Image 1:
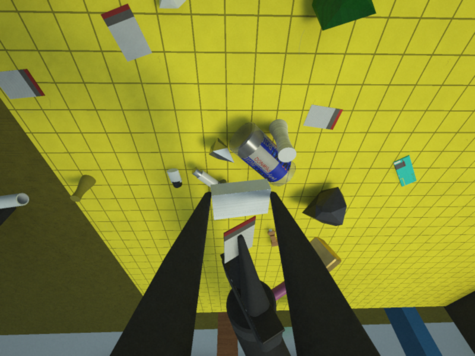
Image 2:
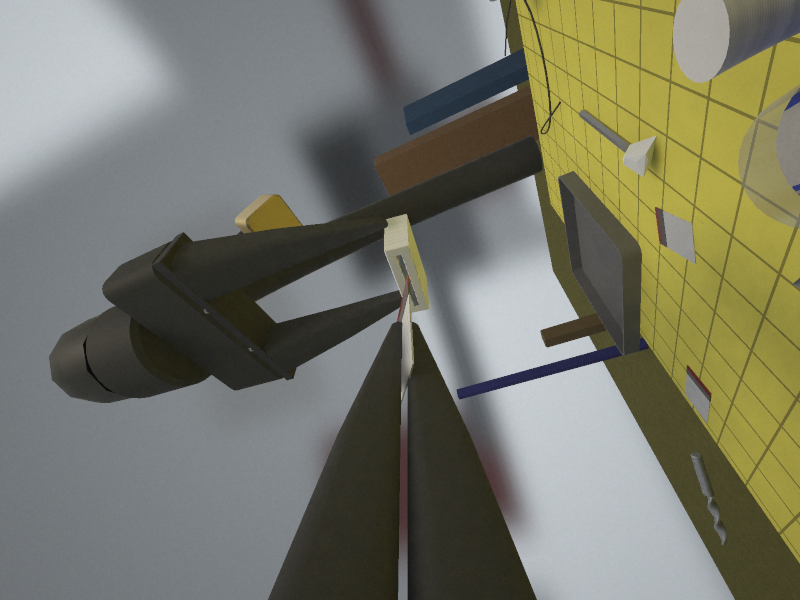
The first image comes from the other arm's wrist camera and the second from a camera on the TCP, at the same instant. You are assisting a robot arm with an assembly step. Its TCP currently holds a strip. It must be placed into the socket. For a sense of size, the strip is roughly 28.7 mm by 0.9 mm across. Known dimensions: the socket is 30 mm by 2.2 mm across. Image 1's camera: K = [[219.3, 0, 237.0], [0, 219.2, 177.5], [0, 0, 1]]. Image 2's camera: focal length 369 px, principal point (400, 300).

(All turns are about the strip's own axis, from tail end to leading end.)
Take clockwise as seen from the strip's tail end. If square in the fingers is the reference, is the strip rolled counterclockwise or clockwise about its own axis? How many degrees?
8° clockwise
